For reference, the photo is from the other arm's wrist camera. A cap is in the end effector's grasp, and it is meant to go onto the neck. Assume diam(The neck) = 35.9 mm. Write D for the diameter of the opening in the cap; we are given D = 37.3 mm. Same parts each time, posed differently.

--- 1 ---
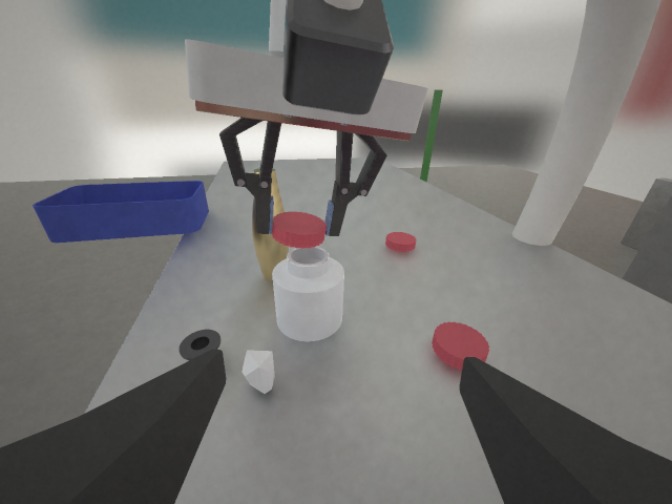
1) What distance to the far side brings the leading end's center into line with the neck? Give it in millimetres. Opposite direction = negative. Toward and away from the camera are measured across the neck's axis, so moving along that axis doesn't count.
3
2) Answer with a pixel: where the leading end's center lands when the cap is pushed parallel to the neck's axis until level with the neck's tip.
(299, 257)
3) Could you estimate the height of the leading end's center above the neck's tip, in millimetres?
20

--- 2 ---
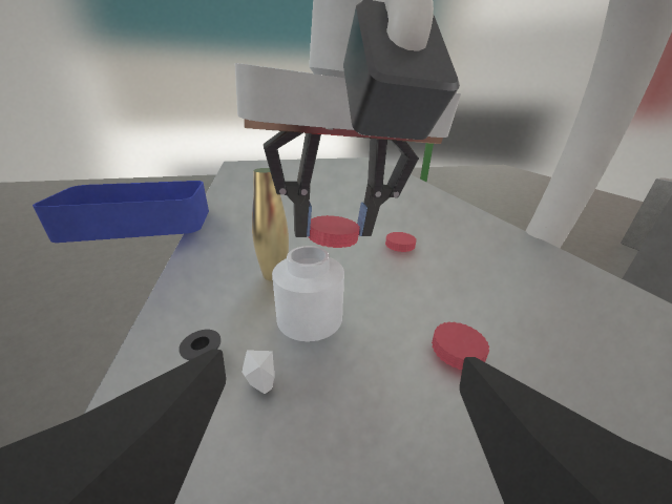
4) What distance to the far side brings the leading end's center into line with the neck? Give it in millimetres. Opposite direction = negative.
-5
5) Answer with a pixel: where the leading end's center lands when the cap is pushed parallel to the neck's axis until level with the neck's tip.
(332, 252)
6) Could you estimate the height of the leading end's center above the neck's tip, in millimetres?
15

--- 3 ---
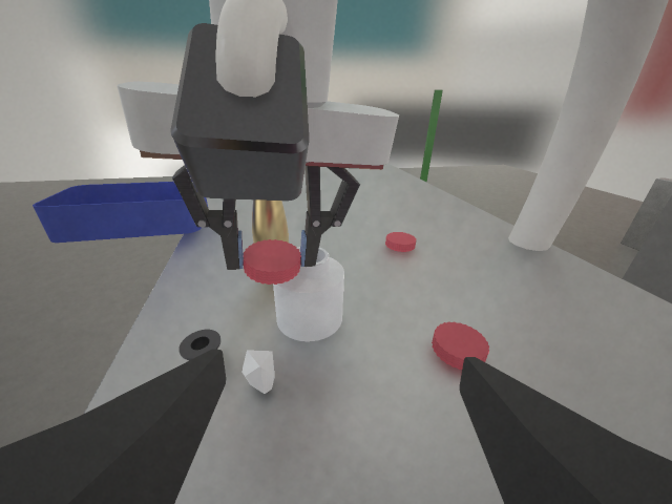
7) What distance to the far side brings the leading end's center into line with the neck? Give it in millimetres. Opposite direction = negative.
20
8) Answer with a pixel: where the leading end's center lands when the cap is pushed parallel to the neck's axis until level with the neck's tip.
(272, 269)
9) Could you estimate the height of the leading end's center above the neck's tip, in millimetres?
3
